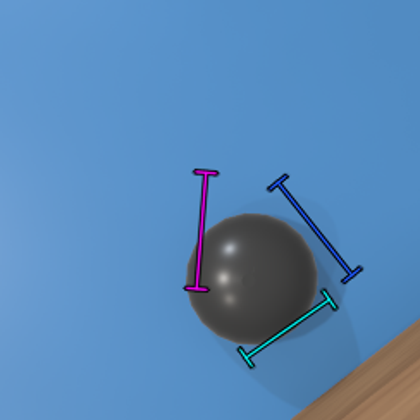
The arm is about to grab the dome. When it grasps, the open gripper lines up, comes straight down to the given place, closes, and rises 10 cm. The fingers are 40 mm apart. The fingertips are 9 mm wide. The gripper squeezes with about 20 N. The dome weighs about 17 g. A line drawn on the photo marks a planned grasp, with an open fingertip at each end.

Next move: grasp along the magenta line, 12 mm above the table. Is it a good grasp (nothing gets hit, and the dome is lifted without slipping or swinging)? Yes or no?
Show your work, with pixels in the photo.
Open fingertips: (196, 288) and (205, 172)
Way in: a finger hits the dome at (206, 291).
Answer: No
